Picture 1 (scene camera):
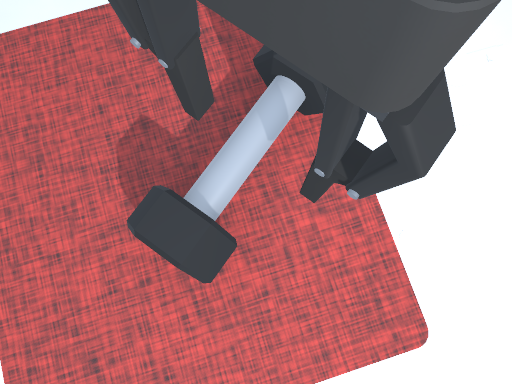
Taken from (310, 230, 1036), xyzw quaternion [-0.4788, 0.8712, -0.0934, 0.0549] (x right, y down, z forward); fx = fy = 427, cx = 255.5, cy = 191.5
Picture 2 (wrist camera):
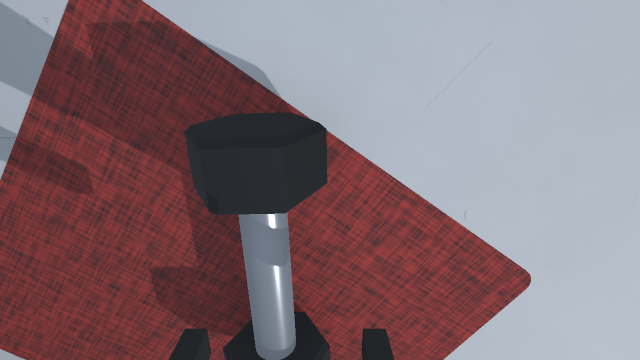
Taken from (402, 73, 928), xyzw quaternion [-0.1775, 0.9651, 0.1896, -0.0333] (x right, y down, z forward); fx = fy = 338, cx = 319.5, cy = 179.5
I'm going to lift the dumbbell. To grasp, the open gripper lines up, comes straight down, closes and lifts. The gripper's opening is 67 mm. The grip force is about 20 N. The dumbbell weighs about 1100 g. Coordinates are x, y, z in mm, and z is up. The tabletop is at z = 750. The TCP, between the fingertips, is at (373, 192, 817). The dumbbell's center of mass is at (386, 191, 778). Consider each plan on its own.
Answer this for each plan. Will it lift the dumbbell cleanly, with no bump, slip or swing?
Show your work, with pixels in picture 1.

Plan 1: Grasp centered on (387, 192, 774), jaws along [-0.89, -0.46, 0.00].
Open fingertips: (200, 125) and (290, 175)
Their height above the table: 24 mm
Way in: clear.
The fingers overlap it by 16 mm from their tips.
Width at the pads: 24 mm
Once gripped, the pads press on it about 5° from head-on.
Weight: about 1100 g
Center of mass: (245, 148), 1 mm horizontally from the middle of where it's gripped
The pads can hold that.
Answer: Yes.

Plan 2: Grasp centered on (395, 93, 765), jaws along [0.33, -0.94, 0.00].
Open fingertips: (331, 106) and (387, 36)
Their height above the table: 15 mm
Way in: a finger hits the dumbbell at (322, 85).
Answer: No.
